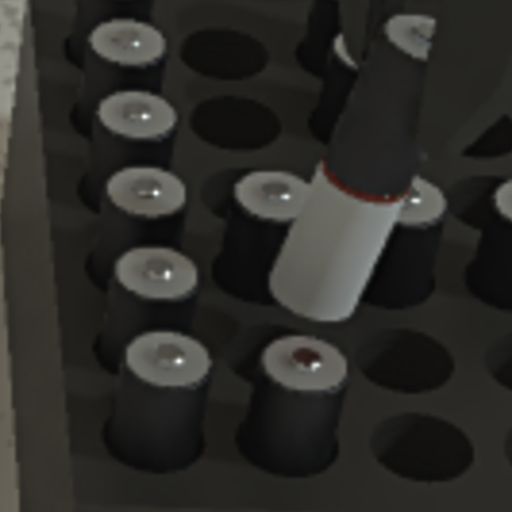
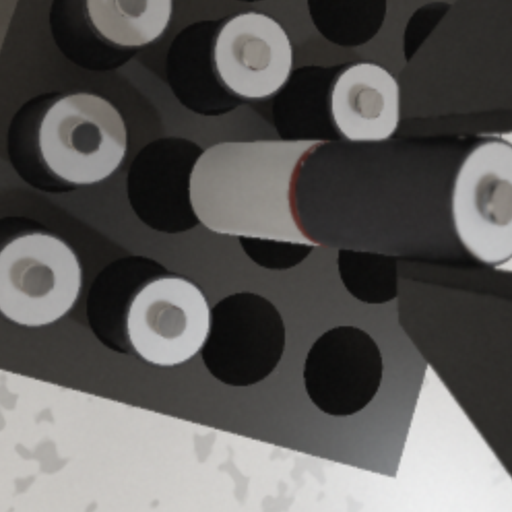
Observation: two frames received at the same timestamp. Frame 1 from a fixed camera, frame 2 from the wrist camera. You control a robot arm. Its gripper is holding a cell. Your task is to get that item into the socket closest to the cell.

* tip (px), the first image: [310, 295]
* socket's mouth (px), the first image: [272, 355]
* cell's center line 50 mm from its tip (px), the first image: [427, 38]
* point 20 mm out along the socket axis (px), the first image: [293, 262]
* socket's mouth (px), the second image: [172, 184]
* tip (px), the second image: [225, 187]
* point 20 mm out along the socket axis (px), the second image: [220, 186]
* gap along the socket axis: 12.4 mm
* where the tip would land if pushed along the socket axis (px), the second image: [196, 186]
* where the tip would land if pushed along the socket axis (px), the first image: [297, 352]
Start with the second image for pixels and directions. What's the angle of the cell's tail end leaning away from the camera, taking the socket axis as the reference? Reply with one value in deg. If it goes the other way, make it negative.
11
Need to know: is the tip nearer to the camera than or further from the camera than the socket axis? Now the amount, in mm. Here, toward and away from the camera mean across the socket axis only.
further, 4.3 mm
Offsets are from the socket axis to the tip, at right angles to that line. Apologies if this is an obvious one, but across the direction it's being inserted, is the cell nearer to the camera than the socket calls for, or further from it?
further
